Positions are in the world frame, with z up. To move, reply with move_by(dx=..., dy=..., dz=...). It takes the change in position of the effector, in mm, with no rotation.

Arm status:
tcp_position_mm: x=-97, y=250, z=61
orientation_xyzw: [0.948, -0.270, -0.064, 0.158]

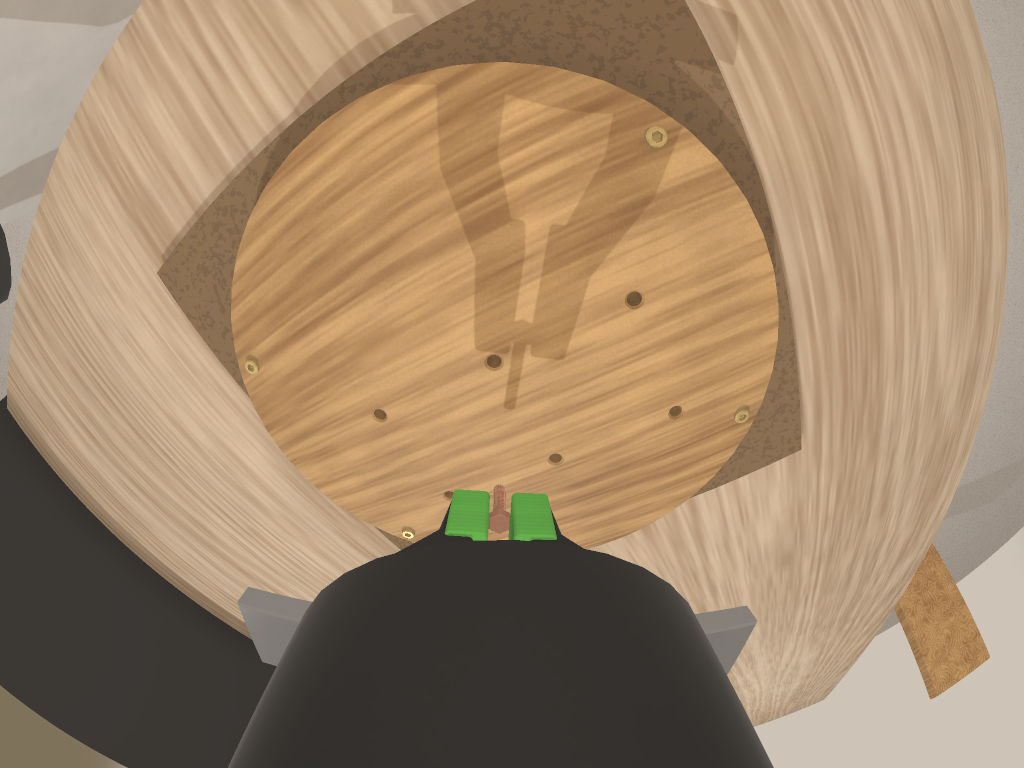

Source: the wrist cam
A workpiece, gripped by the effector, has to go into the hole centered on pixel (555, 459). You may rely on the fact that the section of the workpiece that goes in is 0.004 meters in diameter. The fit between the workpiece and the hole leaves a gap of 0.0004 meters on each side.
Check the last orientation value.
[0.948, -0.270, -0.064, 0.158]
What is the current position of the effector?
x=-97, y=250, z=61
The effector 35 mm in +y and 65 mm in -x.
move_by(dx=-65, dy=35, dz=0)
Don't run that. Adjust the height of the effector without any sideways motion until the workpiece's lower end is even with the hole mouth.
move_by(dx=0, dy=0, dz=-19)
